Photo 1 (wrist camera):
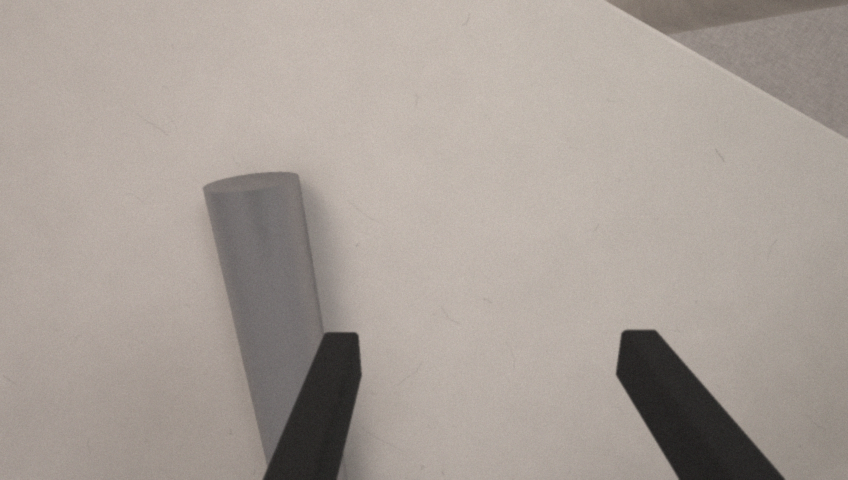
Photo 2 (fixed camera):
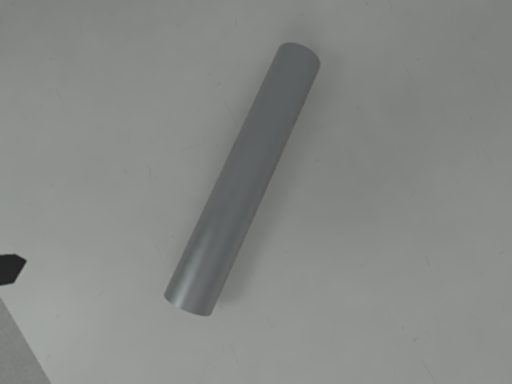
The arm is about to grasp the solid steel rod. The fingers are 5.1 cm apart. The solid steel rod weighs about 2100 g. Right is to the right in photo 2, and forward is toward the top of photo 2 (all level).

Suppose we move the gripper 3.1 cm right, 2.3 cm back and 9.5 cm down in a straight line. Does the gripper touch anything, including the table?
No
